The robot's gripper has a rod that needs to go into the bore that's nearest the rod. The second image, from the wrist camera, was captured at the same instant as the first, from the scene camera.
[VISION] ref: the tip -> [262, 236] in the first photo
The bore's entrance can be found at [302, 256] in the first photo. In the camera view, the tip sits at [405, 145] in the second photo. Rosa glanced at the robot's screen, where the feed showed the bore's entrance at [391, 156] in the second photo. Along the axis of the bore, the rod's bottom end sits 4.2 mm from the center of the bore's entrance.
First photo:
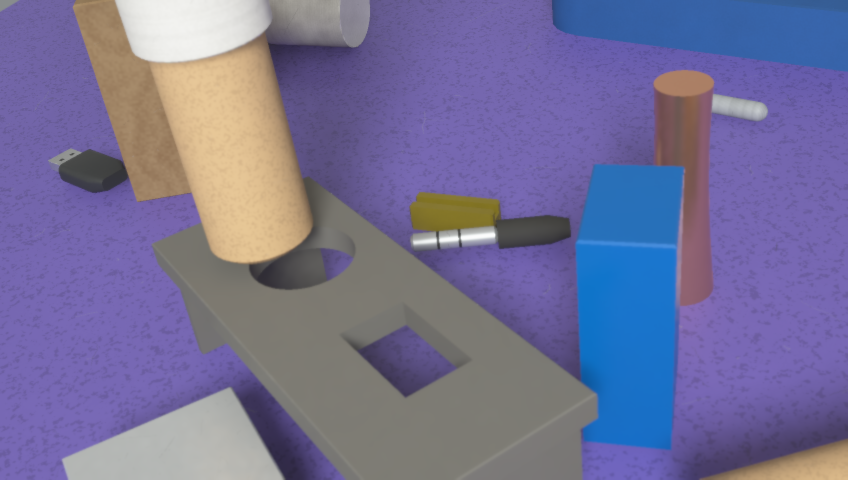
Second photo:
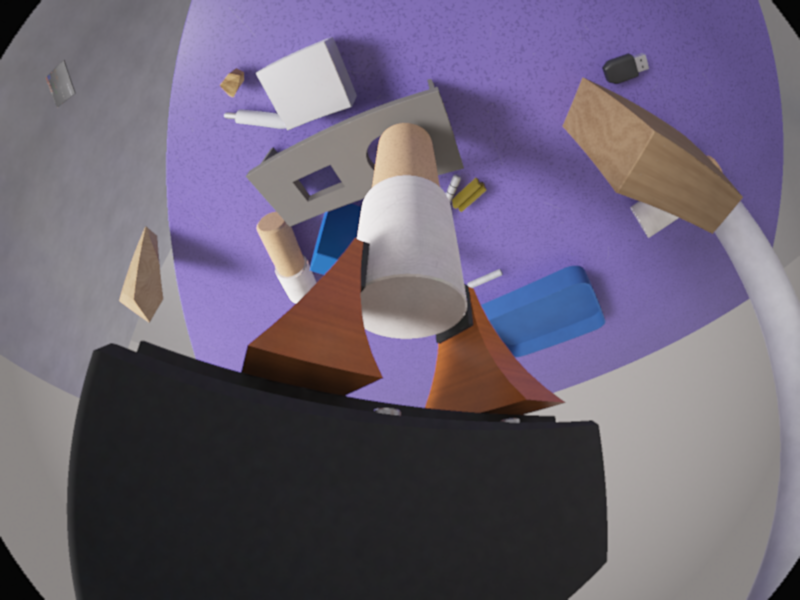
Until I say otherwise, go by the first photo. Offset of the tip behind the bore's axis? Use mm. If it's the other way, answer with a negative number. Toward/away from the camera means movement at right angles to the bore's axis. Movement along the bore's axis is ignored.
8.4
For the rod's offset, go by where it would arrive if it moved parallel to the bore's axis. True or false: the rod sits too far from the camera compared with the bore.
True
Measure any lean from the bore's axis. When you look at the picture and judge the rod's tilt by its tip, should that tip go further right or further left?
The tip should go further left.
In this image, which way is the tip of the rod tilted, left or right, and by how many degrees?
Right, 2 degrees
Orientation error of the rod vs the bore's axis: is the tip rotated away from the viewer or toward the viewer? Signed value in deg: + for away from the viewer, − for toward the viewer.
-1
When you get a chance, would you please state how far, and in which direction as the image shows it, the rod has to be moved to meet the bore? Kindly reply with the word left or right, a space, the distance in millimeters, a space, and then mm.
right 9.4 mm
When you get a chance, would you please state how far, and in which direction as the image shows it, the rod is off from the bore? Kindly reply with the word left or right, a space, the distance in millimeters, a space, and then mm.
left 9.4 mm
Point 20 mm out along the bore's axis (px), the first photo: [288, 196]
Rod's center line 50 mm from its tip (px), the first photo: [215, 77]
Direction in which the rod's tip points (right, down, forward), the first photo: [0.15, 0.82, 0.56]
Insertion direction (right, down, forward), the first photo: [0.12, 0.82, 0.56]
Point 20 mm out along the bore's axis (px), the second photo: [390, 173]
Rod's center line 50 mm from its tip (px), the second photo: [406, 194]
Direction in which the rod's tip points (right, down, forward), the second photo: [-0.01, -0.82, 0.57]
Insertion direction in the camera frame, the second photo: [0.00, -0.84, 0.54]
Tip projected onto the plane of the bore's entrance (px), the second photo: [405, 142]
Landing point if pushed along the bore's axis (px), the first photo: [265, 248]
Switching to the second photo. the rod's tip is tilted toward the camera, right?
no
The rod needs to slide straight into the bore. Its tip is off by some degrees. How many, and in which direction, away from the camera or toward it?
2 degrees, away from the camera.
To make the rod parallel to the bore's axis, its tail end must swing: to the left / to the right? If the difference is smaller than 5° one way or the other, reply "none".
none
